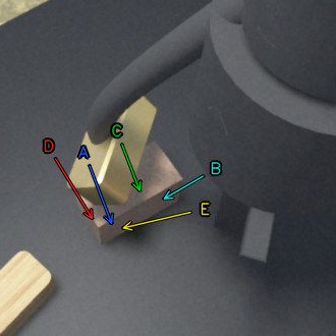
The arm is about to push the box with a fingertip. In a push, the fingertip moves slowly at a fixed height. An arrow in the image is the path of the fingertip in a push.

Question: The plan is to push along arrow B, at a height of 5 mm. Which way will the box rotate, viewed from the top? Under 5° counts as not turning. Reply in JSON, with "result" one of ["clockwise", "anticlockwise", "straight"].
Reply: {"result": "clockwise"}
